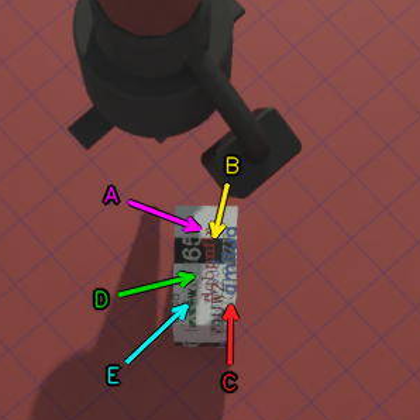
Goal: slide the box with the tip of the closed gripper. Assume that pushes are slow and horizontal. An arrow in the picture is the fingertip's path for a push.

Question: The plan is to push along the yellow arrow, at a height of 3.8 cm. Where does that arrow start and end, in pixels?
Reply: From [227, 185] to [214, 235]

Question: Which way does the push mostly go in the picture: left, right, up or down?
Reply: down

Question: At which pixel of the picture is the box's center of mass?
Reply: [204, 279]

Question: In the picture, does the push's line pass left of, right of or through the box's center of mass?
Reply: Through it

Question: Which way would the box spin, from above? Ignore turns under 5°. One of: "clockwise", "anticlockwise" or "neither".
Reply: neither
